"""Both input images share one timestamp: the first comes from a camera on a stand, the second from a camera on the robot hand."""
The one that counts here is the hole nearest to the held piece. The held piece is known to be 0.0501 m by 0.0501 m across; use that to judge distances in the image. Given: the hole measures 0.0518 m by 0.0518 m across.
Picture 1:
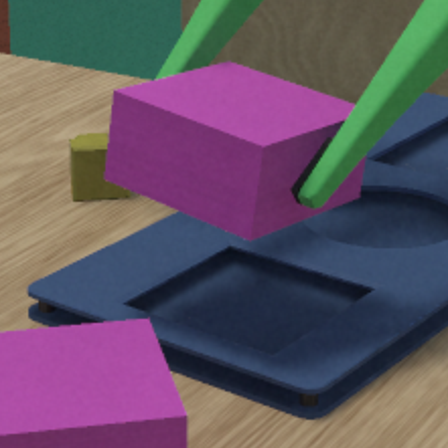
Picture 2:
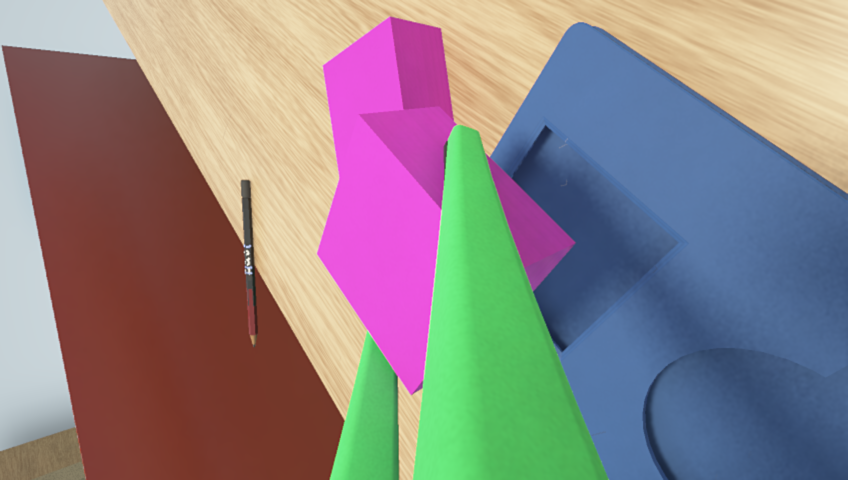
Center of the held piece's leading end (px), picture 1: (233,188)
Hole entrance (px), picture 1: (250,293)
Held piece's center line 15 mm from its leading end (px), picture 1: (239,137)
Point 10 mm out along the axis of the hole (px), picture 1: (250,261)
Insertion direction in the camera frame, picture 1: [0.00, 0.95, 0.32]
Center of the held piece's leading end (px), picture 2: (459,237)
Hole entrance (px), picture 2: (552,241)
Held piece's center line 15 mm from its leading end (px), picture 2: (418,251)
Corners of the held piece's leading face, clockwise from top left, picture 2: (439,106), (575,243), (477,354), (383,233)
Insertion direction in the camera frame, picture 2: [0.75, -0.13, 0.65]
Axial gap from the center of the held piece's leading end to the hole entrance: 35.0 mm
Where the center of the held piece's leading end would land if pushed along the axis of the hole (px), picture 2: (533,223)
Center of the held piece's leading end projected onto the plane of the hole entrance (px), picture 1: (232,304)
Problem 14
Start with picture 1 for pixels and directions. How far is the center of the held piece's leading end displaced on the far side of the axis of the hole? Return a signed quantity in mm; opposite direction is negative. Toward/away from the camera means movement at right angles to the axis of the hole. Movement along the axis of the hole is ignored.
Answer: -7.3
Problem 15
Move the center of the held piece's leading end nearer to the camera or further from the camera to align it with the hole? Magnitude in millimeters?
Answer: Further, 7.3 mm
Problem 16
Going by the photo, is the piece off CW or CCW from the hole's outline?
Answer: It's off 1.8° CW.
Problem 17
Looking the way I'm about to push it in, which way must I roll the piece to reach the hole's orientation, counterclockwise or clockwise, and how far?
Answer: Counterclockwise, 1.8°.
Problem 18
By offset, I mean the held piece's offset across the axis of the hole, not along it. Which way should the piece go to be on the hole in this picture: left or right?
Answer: right
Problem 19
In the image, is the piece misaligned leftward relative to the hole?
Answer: Yes
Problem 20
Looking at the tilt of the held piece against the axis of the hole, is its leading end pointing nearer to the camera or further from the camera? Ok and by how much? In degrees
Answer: Nearer, 0.2°
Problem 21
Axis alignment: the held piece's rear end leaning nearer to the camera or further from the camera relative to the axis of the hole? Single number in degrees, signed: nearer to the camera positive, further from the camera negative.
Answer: -0.2
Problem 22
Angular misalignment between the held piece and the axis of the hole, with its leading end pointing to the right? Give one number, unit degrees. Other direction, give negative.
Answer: -6.8
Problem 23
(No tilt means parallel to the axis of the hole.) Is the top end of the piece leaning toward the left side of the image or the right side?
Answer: Right side
